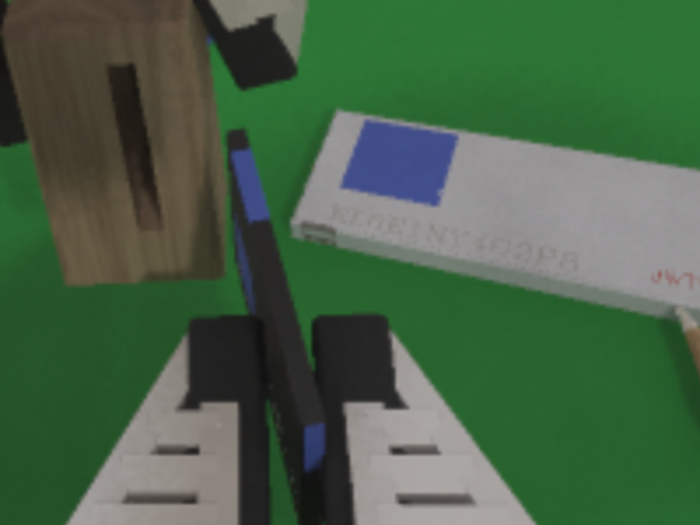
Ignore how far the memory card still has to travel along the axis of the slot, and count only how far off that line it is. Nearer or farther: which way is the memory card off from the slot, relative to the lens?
Farther

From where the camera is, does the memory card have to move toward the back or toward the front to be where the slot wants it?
front

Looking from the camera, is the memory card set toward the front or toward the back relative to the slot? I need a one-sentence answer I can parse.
It is set toward the back.

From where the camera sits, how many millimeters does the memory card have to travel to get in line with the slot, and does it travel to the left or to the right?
11.6 mm, to the left

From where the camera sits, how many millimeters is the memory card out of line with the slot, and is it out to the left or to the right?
11.6 mm, to the right

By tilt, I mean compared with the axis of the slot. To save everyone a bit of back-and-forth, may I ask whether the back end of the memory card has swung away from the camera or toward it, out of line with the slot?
Away

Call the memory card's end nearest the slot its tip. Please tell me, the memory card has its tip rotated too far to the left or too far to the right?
Too far to the left.

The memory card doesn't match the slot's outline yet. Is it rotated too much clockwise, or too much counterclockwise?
It's rotated too much clockwise.

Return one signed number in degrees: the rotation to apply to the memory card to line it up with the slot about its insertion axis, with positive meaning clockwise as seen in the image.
-2.0
